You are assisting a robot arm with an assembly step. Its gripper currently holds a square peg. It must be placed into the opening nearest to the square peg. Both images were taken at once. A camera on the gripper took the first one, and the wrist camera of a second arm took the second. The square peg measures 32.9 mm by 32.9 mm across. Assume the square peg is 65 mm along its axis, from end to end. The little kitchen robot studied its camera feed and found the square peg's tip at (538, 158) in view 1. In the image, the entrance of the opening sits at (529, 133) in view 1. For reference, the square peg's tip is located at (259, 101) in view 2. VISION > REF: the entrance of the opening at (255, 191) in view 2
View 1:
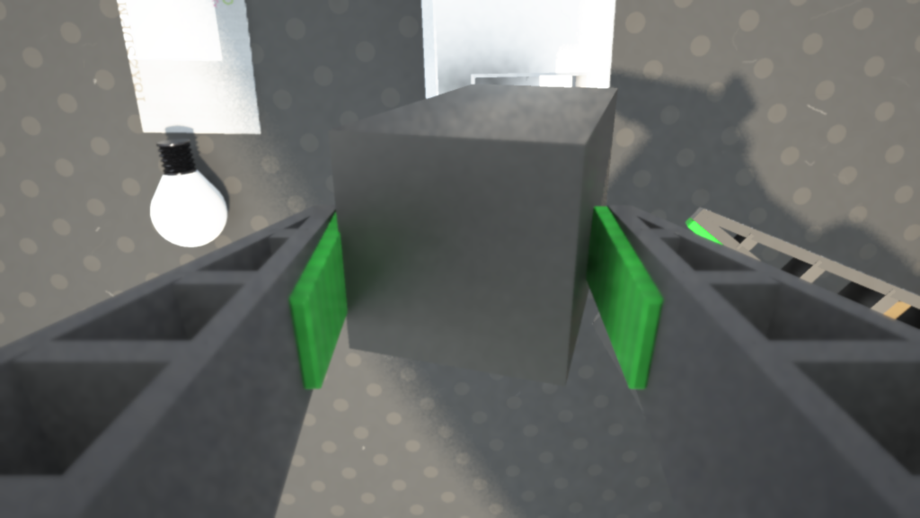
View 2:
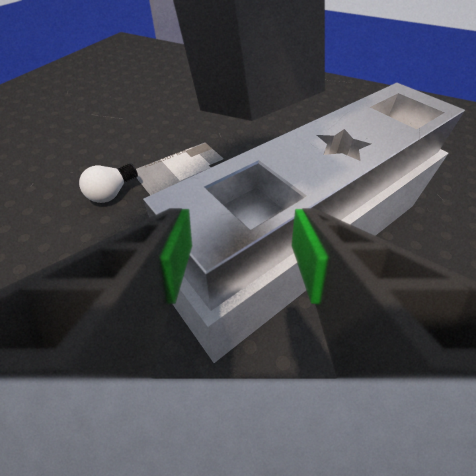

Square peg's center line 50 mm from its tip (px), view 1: (480, 225)
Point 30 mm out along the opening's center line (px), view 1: (542, 152)
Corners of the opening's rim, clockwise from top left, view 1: (474, 77), (587, 75), (580, 185), (476, 187)
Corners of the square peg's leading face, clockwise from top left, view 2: (200, 110), (264, 87), (324, 91), (252, 121)
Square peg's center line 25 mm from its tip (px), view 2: (248, 17)
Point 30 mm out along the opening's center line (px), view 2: (259, 134)
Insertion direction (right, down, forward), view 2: [-0.02, 0.63, 0.78]
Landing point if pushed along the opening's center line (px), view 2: (253, 188)
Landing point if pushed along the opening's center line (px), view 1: (521, 131)
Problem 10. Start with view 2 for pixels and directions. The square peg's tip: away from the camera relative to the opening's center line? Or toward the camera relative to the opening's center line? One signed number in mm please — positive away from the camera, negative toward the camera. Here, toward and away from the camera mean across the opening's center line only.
+2.3
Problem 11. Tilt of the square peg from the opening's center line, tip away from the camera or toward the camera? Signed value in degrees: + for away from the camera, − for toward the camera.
-12
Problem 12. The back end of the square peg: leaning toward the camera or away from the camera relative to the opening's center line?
Away
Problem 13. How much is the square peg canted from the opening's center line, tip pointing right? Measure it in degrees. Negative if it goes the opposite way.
+12
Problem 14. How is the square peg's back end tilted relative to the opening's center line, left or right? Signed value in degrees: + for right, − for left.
-12
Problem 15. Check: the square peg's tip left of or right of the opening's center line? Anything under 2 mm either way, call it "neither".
neither
